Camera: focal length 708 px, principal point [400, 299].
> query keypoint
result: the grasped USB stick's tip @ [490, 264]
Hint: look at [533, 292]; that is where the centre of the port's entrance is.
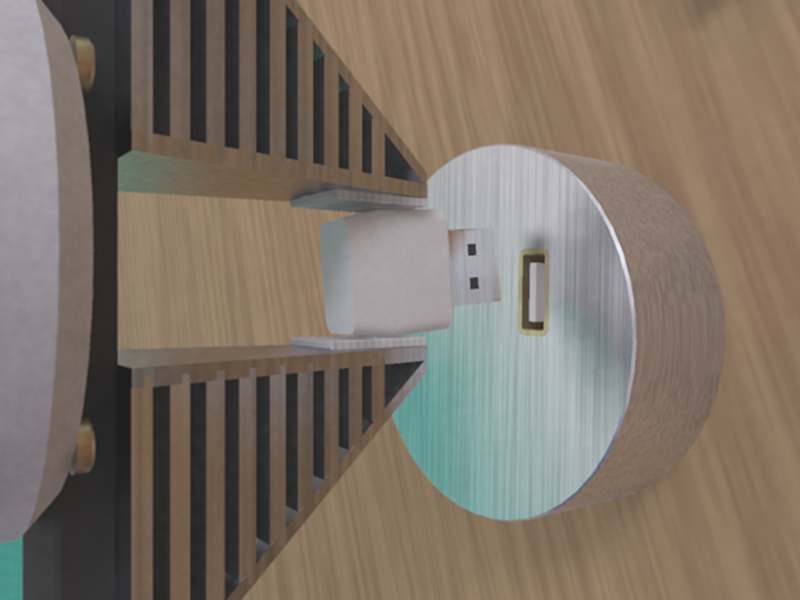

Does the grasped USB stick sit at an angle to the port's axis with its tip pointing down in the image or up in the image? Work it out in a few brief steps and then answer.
Tip at [490, 264]
20 mm back along its center line: [390, 273]
If it were straight, that would be at [390, 260]
The difference has a component of 13.0 px down in the image
At about 6.74 px/mm, that's 13.0 / 6.74 = 1.9 mm
Its tail end leans asin(1.9 / 20) = 5° that way, so its tip points up in the image
Final answer: up
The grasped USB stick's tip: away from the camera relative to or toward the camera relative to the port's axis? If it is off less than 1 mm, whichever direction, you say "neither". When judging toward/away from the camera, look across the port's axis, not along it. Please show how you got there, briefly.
Tip at [490, 264], port at [533, 292]
Gap along the axis ≈ 5.1 mm
Pushed straight in, it lands at [512, 265]
Its miss has a component of 21.7 px away from the camera
Scale that way ≈ 4.32 px/mm
Offset = 21.7 / 4.32 = 5.0 mm
Final answer: away
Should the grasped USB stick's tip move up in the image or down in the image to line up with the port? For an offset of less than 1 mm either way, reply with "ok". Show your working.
Tip at [490, 264], port at [533, 292]
Gap along the axis ≈ 5.1 mm
Pushed straight in, it lands at [512, 265]
Its miss has a component of 25.5 px up in the image
Scale that way ≈ 6.02 px/mm
Offset = 25.5 / 6.02 = 4.2 mm
Final answer: down
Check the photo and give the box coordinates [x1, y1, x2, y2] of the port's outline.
[521, 253, 545, 331]
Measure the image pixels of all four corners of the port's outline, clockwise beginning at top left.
[522, 254], [545, 253], [544, 331], [521, 329]
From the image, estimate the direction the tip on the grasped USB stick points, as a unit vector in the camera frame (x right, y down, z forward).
[0.81, -0.09, 0.57]
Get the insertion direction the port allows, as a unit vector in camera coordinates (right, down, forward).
[0.82, 0.01, 0.58]
